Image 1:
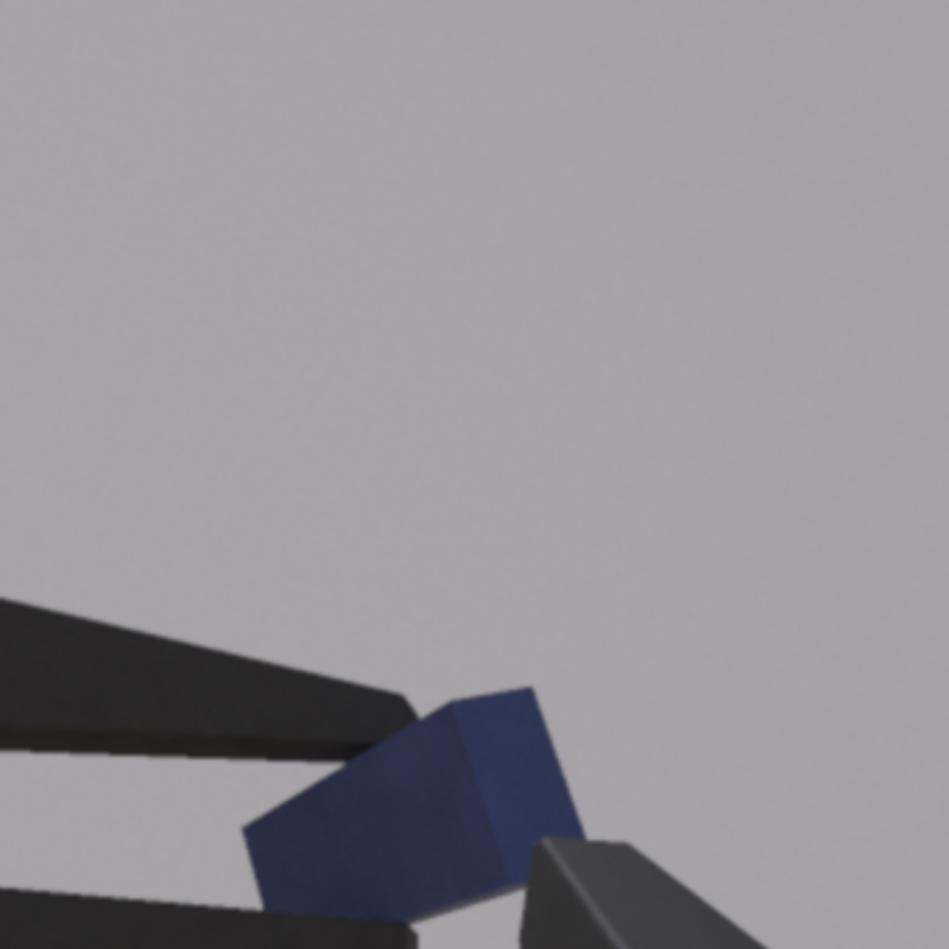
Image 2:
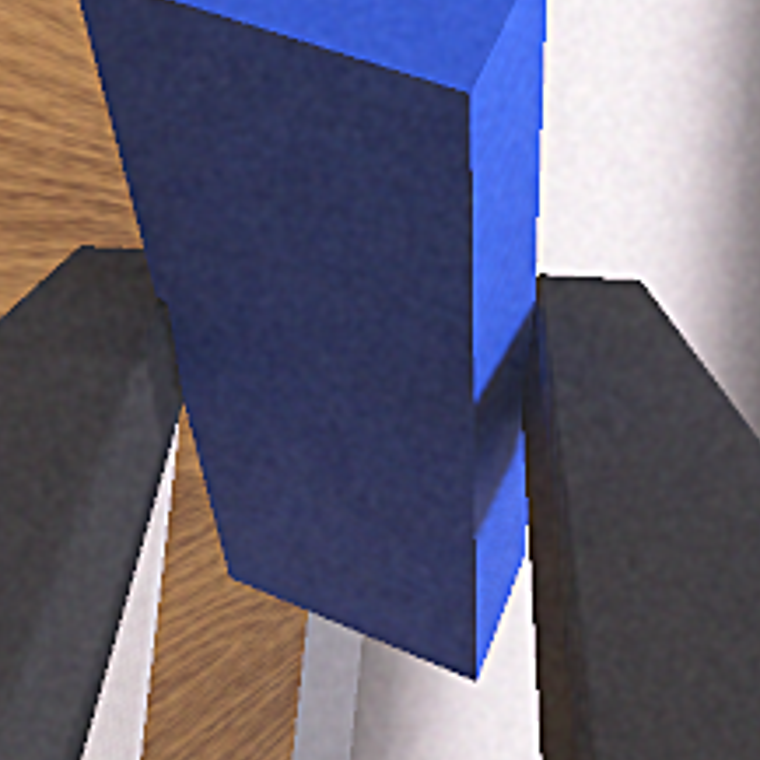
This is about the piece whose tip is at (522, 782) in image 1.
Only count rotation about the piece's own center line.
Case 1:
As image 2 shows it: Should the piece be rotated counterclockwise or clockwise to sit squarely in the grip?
counterclockwise

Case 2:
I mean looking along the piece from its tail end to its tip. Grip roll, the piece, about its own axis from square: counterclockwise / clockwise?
clockwise

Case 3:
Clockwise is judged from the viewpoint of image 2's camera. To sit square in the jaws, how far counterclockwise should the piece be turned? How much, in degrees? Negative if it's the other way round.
+20

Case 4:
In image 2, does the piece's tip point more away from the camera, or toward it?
away
